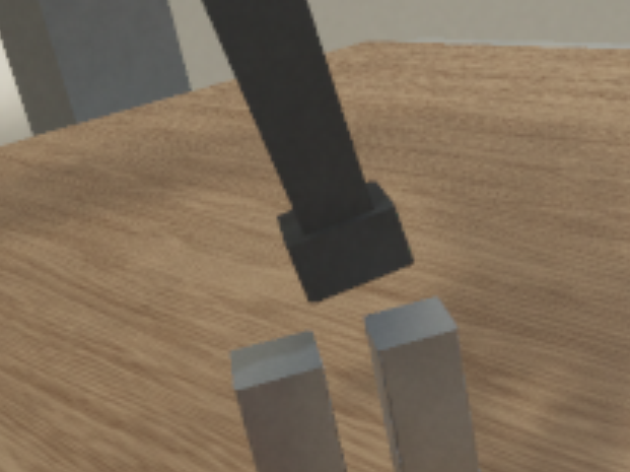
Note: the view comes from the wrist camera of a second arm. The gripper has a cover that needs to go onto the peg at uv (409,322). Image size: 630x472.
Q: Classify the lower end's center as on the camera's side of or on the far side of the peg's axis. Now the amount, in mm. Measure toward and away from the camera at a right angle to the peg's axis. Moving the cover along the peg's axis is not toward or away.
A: far side, 18 mm
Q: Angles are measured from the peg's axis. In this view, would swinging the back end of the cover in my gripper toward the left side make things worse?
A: Yes
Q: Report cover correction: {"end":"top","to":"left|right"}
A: {"end":"top","to":"right"}
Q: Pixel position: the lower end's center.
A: [354, 266]
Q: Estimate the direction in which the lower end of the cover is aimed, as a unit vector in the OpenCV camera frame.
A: [0.25, 0.89, 0.37]
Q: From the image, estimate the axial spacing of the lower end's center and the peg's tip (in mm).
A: 3 mm
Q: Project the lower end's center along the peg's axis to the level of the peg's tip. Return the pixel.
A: [357, 282]
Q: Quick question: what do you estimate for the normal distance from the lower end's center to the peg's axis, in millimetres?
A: 19 mm
